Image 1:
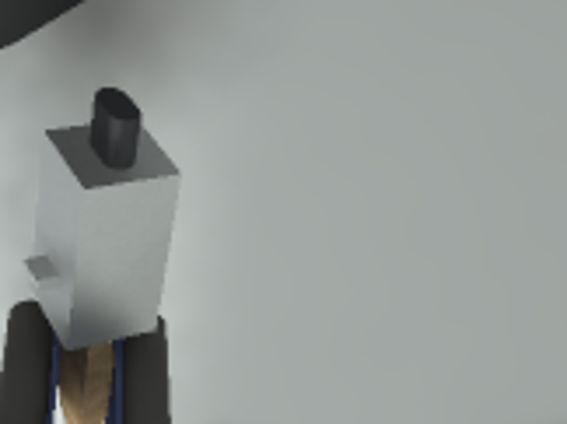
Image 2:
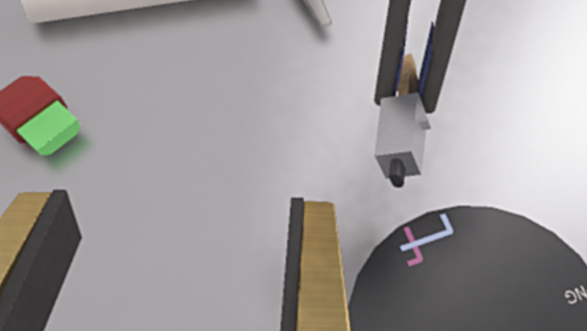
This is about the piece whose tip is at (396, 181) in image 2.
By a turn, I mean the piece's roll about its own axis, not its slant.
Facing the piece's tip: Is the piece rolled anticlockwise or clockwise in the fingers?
Anticlockwise
